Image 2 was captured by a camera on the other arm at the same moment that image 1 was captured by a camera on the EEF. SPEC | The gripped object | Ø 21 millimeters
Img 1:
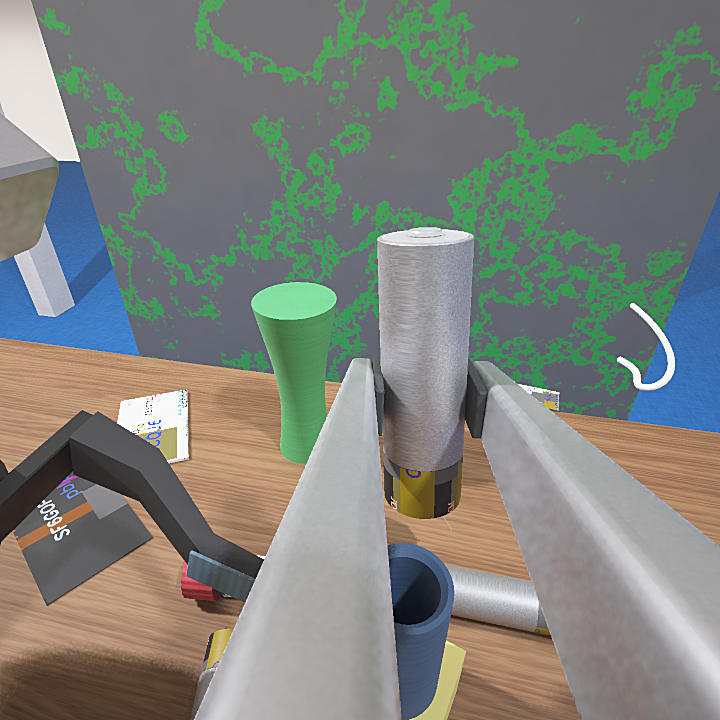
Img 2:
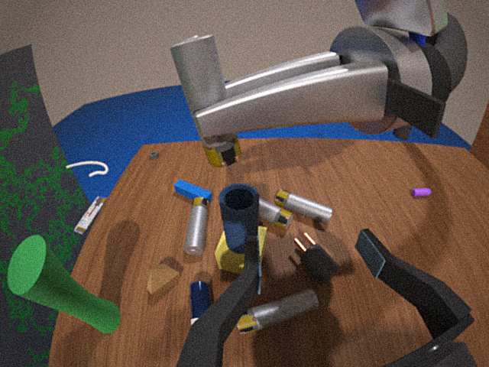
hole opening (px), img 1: (405, 585)
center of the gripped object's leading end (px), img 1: (422, 493)
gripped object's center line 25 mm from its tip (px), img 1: (423, 414)
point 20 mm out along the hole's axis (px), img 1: (409, 544)
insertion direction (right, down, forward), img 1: [0.01, 0.84, 0.55]
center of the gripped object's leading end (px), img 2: (224, 156)
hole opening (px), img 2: (238, 196)
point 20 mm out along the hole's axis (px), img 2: (237, 174)
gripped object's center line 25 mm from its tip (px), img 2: (214, 120)
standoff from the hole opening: 33 mm
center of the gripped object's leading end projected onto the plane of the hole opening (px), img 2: (228, 195)
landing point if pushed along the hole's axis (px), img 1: (414, 564)

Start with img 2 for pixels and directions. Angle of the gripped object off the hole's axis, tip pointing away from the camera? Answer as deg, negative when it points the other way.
4

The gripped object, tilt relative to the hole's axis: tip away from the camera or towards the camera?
away

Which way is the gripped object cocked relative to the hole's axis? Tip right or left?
right

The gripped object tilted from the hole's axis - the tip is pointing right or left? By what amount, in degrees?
10° right

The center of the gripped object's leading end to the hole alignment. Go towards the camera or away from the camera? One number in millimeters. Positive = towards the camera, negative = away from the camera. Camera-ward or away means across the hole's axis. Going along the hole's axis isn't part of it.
2

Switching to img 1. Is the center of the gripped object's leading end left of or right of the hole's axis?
right

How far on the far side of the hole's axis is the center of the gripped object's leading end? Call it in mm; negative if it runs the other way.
7

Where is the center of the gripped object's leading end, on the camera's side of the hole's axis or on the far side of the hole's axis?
far side

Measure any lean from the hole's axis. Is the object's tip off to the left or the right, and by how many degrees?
The right, 4°

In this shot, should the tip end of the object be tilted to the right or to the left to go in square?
It should be tilted to the left.
